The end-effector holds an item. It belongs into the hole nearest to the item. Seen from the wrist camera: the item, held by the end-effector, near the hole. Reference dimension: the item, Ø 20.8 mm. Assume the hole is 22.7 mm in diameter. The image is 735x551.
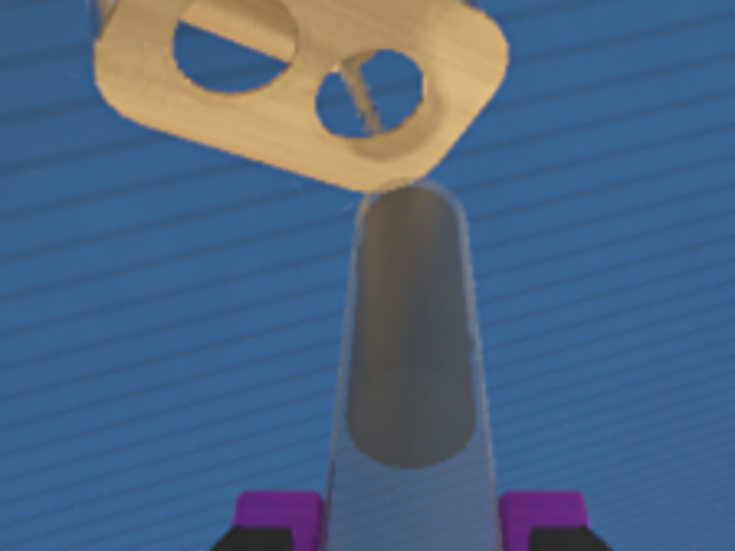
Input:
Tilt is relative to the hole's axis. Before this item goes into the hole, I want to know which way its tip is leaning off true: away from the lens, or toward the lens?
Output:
Away from the lens

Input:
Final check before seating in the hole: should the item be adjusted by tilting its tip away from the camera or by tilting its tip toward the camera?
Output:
It should be adjusted by tilting its tip 22.4° toward the camera.

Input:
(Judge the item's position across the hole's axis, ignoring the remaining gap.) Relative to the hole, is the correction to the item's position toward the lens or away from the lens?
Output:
Toward the lens

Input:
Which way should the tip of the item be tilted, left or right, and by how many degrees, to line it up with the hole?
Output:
Left, 10.6 degrees

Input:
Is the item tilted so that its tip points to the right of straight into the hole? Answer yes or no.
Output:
yes

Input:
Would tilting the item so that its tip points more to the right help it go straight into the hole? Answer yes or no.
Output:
no
